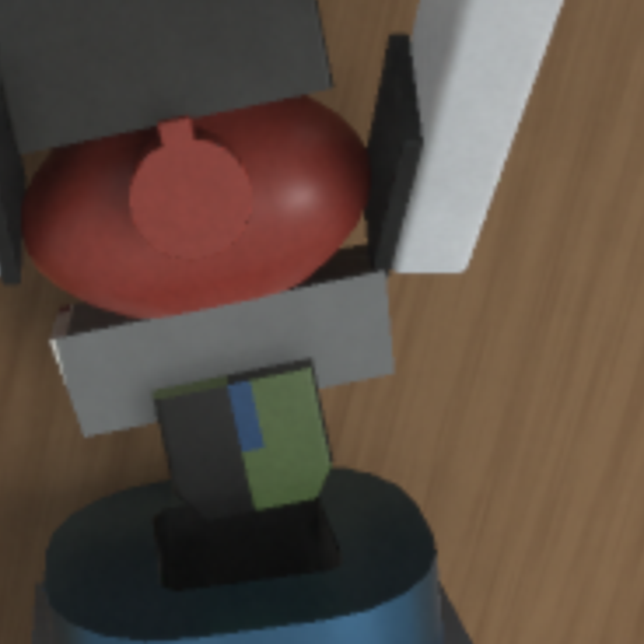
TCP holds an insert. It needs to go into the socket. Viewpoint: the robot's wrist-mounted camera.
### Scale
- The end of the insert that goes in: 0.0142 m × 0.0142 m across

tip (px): (257, 483)
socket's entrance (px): (243, 537)
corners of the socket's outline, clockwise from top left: (153, 510), (314, 489), (345, 567), (163, 592)
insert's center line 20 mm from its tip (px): (213, 280)
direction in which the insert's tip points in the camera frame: [0.20, 0.96, 0.20]
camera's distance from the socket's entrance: 13.0 cm
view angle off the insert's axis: 65°
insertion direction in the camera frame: [0.10, 0.98, 0.20]
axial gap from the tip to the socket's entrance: 5.6 mm
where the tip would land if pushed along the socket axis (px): (262, 539)
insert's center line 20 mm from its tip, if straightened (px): (238, 276)
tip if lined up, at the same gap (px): (238, 481)

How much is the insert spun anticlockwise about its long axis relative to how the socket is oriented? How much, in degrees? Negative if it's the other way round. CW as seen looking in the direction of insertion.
-4

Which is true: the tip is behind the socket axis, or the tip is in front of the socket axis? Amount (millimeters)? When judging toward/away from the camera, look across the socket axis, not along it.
0.7 mm in front

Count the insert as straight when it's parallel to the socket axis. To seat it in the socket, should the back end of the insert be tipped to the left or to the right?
right

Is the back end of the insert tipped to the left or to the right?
left
